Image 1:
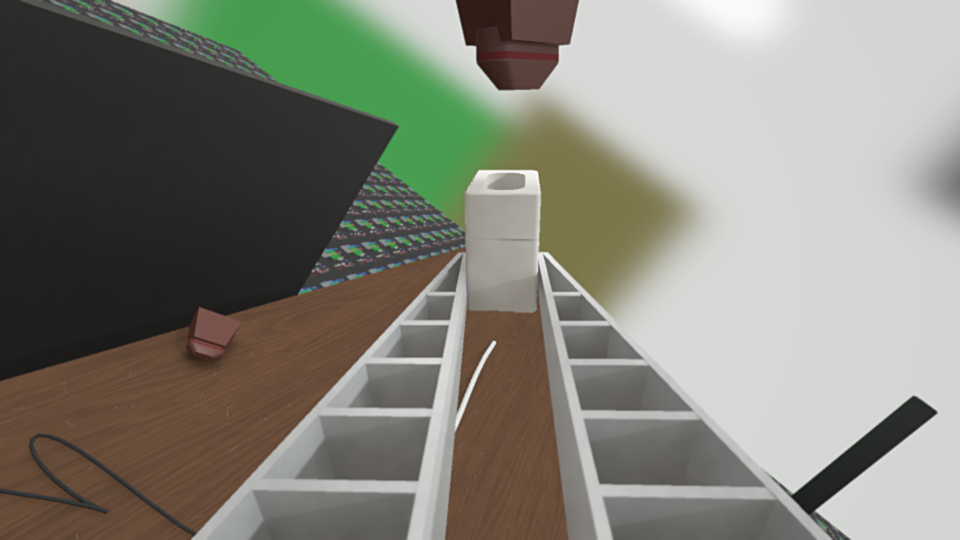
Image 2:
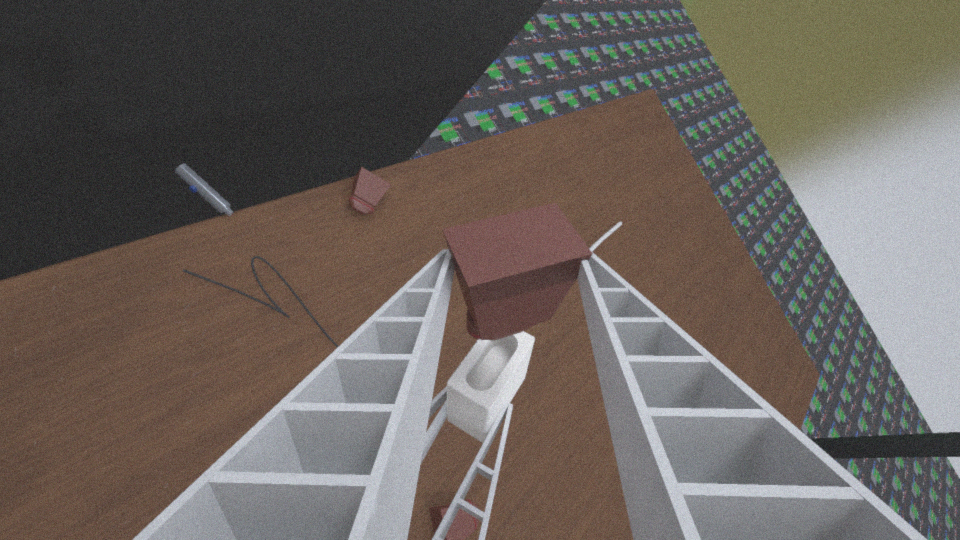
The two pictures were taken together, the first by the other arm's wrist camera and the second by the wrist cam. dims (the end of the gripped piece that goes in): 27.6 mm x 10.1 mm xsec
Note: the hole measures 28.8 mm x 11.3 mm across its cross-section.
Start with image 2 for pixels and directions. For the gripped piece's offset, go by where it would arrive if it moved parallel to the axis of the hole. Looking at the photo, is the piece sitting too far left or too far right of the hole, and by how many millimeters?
Too far right, 3 mm
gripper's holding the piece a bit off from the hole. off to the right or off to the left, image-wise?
to the right
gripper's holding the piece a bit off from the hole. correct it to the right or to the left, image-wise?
to the left
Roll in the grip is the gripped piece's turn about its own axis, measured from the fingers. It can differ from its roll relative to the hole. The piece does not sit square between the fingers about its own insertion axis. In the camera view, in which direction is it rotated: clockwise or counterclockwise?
Counterclockwise
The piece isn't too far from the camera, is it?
No, it isn't.
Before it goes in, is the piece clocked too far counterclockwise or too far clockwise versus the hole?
clockwise
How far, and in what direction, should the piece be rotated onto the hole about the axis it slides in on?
38.1 degrees counterclockwise
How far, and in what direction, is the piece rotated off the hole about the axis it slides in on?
38.1 degrees clockwise
